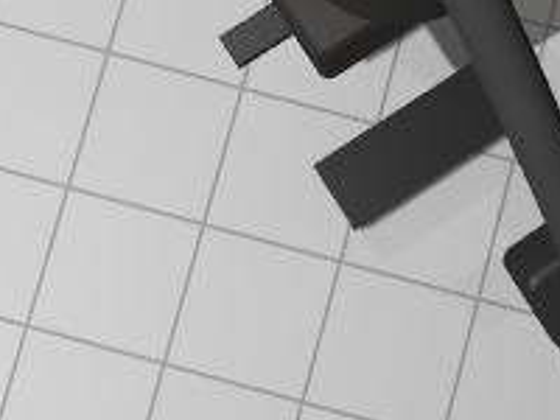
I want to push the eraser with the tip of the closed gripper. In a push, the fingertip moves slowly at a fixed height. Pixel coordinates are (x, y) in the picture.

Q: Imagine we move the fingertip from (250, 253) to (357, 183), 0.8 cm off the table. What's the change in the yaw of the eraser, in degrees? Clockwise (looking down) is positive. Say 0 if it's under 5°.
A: 0

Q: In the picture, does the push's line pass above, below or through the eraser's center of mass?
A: Through it

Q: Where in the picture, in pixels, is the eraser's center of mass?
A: (412, 146)

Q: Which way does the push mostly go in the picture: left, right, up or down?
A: right
